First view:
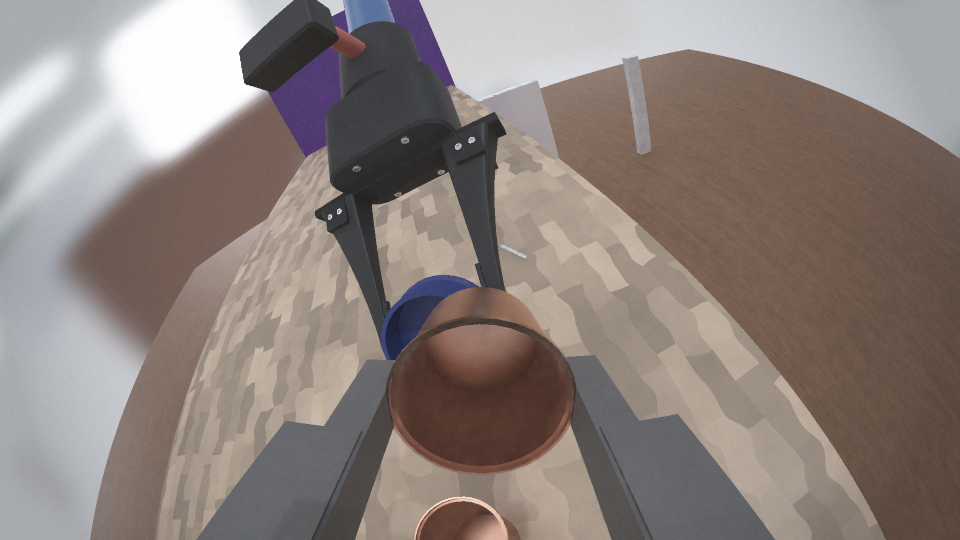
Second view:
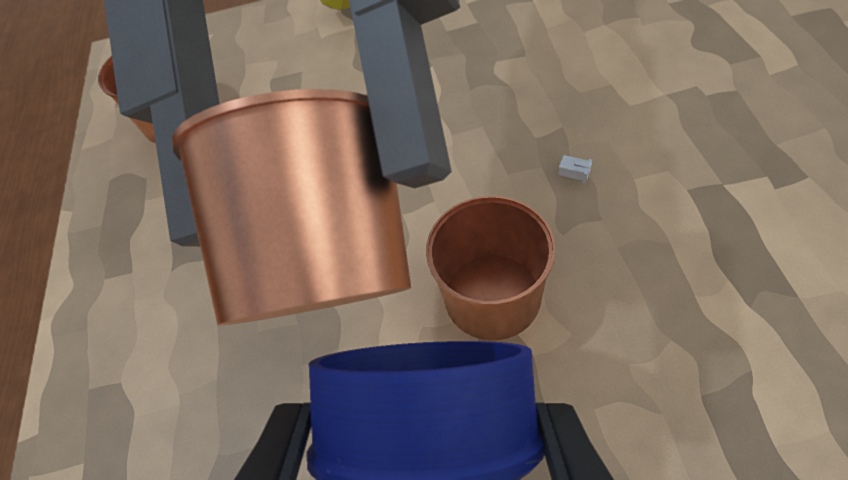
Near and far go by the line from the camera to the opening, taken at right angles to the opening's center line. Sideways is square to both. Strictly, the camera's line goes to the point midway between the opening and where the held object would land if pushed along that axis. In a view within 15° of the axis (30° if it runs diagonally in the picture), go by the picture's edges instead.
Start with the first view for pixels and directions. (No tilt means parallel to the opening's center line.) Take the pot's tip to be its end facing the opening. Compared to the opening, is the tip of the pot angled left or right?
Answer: Left.
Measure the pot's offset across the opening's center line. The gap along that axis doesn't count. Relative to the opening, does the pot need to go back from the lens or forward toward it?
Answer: Back from the lens, 18.9 mm.
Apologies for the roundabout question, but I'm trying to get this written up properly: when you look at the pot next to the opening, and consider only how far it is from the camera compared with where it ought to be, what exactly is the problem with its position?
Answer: It's too close to the camera
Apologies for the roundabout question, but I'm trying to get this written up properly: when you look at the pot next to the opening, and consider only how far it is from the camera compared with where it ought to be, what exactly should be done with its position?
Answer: Move it farther from the camera
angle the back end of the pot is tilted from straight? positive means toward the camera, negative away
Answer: +4°
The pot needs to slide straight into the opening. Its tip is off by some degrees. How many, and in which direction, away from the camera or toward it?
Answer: 4 degrees, away from the camera.
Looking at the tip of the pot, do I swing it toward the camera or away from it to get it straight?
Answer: Toward
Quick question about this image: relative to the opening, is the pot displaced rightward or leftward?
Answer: It's displaced rightward.
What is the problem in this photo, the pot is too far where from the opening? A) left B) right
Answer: B
